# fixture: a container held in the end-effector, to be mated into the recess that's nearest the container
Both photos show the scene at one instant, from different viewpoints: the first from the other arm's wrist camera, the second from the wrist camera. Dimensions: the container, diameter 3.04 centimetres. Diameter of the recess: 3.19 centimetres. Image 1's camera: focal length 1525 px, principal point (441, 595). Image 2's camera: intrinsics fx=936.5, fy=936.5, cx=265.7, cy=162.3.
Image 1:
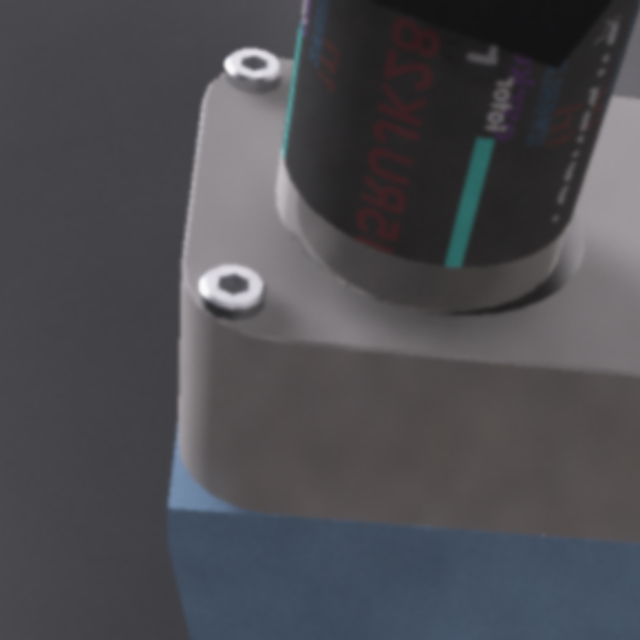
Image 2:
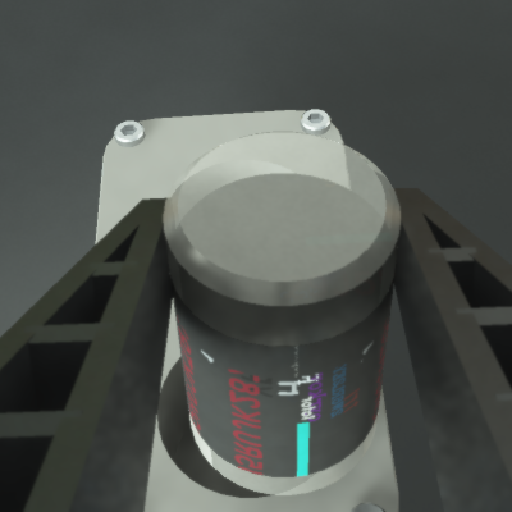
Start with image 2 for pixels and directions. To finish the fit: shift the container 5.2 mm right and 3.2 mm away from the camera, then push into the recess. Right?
Not yet. That move goes the wrong way. Tilt the container's rear end 2.9° toward the camera, pivoting on its leading end. Move the container 5.2 mm left and 3.2 mm away from the camera. Then guide it straight in.
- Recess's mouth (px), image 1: (442, 219)
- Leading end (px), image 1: (417, 227)
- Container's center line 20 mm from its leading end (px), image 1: (456, 60)
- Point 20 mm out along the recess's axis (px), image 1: (471, 54)
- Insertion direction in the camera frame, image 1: [-0.14, 0.63, 0.76]
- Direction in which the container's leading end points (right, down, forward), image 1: [-0.20, 0.61, 0.76]
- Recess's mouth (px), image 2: (251, 405)
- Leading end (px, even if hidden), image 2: (283, 413)
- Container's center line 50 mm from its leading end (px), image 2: (281, 201)
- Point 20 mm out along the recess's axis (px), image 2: (245, 340)
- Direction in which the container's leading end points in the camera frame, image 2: [0.02, 0.72, 0.69]
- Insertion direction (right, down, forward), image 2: [0.03, 0.69, 0.73]
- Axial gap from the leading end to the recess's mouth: 2.5 mm
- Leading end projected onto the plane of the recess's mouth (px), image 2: (284, 420)
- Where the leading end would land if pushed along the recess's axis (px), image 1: (414, 246)
